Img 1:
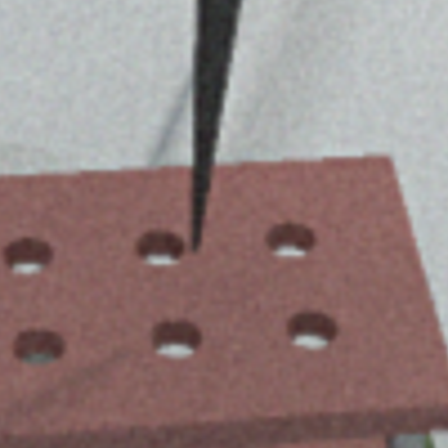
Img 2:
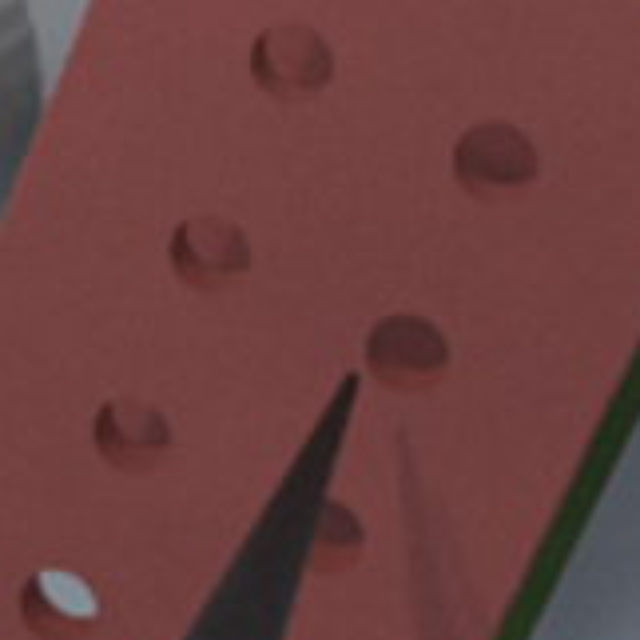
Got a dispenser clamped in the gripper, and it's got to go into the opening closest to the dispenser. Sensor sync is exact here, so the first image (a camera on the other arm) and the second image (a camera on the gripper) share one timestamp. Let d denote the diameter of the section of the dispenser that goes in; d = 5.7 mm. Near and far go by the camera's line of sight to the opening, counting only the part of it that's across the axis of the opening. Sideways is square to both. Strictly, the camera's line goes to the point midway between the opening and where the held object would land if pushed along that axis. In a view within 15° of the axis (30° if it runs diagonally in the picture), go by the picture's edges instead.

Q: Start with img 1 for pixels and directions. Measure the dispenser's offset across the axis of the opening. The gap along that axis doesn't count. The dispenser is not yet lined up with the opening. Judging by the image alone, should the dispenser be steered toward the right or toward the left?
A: Toward the left
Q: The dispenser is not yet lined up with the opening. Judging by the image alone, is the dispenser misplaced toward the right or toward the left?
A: Toward the right
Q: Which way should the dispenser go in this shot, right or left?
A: It should go left.
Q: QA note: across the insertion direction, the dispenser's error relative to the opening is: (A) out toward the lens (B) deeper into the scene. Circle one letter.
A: B
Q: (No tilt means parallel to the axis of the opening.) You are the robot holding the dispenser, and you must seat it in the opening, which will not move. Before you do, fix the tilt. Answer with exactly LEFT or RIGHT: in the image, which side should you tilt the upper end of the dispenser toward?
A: LEFT
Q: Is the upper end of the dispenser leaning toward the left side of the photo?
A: No
